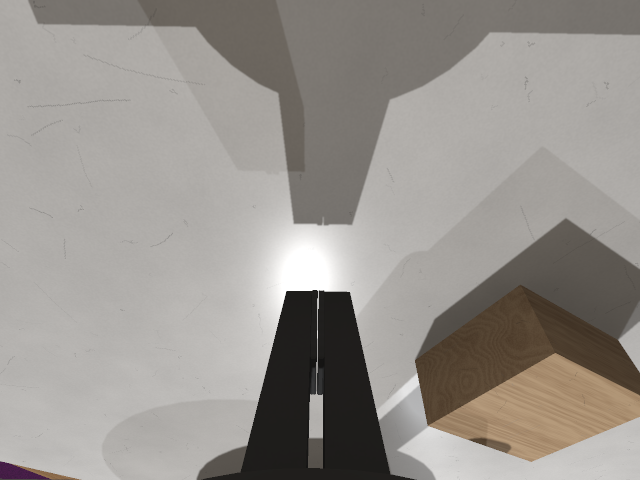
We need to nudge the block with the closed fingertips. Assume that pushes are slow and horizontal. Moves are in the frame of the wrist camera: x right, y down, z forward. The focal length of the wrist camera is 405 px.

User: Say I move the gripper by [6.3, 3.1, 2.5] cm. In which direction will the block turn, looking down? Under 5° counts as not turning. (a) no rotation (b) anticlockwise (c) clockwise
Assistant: a
